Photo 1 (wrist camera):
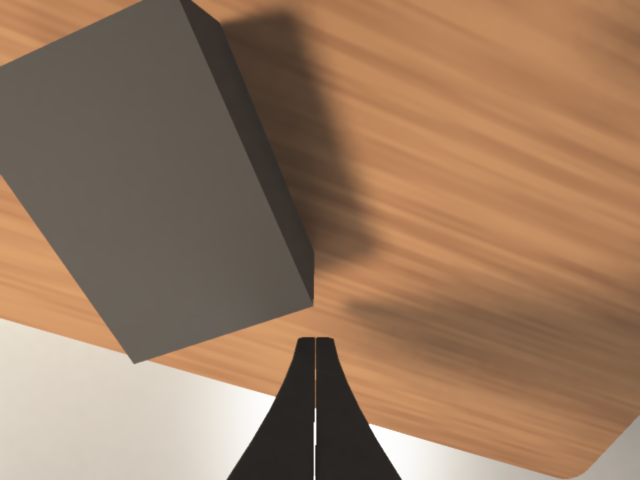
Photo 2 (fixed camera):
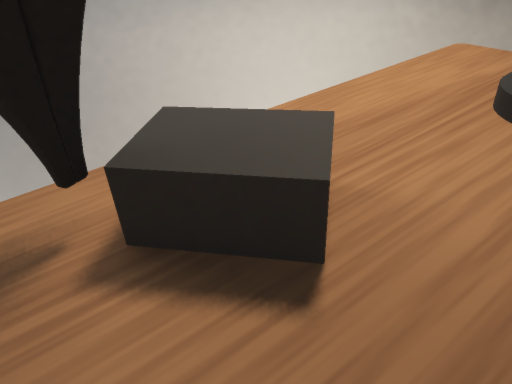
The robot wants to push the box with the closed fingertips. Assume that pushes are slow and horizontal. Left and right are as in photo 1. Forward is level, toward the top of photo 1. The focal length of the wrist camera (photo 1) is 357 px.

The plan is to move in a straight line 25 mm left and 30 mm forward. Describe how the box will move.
It slides along with almost no turn.
